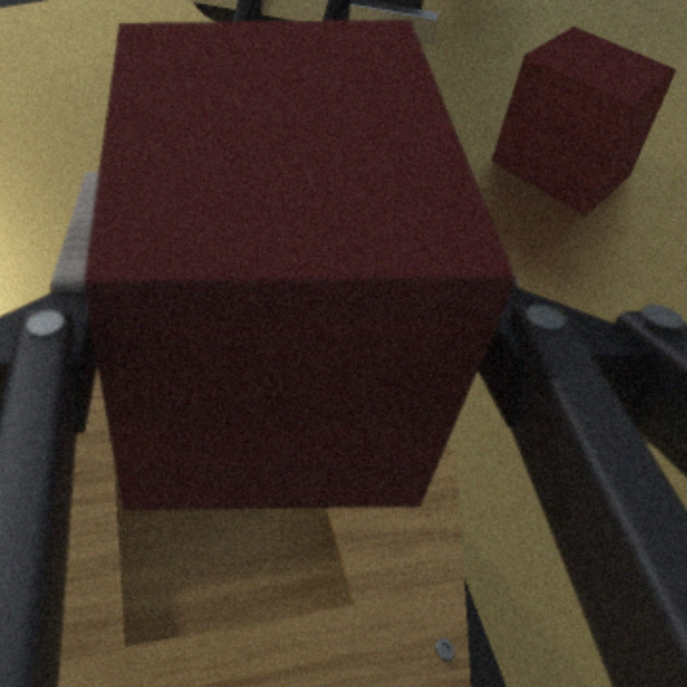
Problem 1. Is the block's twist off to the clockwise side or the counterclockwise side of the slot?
clockwise
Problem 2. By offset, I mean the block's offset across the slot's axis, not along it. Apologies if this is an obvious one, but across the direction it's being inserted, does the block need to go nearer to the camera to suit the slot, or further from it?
further
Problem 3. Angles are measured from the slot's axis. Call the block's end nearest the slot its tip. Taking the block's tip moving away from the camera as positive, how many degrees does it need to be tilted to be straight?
-4°
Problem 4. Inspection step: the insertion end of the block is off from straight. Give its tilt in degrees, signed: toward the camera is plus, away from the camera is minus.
-4°
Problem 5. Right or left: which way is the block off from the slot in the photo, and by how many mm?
Right, 3 mm
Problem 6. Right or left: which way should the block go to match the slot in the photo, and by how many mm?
Left, 3 mm
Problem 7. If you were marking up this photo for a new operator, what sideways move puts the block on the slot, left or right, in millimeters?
Left, 3 mm
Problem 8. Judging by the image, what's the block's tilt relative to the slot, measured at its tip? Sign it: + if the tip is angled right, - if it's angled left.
4°
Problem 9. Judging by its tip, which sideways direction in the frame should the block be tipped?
Left
